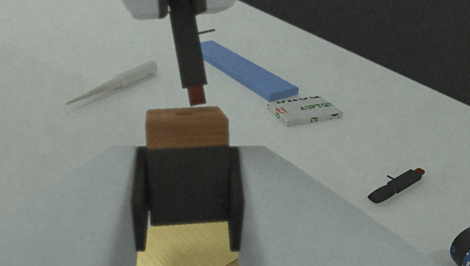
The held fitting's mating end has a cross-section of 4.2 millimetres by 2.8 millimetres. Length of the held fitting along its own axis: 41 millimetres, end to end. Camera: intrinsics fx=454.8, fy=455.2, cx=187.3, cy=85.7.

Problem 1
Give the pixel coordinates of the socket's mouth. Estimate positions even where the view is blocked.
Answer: (184, 113)

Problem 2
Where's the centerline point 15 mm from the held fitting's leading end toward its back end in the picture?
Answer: (188, 48)

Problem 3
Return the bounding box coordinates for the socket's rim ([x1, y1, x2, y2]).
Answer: [174, 112, 194, 115]

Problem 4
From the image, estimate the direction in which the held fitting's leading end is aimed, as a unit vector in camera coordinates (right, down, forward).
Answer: [0.17, 0.98, -0.05]

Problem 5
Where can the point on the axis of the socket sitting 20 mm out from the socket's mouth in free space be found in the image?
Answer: (181, 29)

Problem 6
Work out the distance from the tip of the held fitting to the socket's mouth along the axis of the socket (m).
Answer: 0.001

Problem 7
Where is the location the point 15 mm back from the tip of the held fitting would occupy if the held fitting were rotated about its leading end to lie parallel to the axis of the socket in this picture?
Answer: (196, 46)

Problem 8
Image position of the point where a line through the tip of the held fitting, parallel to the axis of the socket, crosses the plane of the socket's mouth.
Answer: (198, 107)

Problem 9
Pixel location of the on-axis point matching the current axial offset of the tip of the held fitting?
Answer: (184, 111)

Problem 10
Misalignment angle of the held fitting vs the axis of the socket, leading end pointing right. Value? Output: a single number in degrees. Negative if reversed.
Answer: 8

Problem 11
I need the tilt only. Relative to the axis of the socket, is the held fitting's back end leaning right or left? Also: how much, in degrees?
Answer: 8 degrees left

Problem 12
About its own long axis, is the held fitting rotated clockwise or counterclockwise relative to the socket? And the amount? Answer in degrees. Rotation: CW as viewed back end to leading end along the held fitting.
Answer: Can't tell exactly from this view: somewhere between 29 degrees clockwise and 0 degrees. I'd look again from closer, or from another side.

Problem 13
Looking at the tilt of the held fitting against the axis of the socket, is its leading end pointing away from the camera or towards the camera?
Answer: Towards

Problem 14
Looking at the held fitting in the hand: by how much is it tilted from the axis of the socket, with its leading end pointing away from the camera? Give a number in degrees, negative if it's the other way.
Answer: -11

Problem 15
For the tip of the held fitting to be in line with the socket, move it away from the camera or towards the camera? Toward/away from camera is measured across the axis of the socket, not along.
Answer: Towards

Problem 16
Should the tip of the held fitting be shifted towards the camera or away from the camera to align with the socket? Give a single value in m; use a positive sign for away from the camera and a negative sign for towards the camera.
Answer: -0.008
